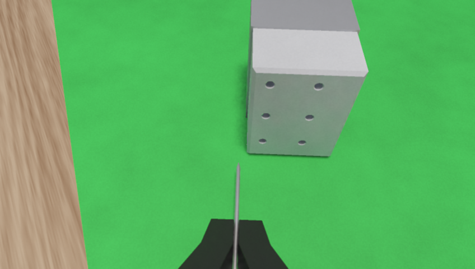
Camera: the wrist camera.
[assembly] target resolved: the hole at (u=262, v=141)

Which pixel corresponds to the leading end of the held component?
[238, 162]
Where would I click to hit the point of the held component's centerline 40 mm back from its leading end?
[235, 248]
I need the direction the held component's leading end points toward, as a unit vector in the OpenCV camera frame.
[0.03, -0.80, 0.60]
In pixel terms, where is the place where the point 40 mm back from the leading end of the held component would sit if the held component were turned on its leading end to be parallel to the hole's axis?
[235, 248]
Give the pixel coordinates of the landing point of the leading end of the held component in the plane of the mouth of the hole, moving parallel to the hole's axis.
[239, 148]
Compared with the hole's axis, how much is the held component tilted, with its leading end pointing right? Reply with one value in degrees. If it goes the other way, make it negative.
0
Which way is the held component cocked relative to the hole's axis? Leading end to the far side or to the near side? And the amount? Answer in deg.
0°
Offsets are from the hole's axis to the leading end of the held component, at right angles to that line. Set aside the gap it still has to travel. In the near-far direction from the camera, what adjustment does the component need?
Move it nearer the camera.
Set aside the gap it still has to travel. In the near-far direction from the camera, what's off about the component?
It's too far from the camera.
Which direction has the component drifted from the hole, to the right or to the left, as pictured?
It has drifted to the left.
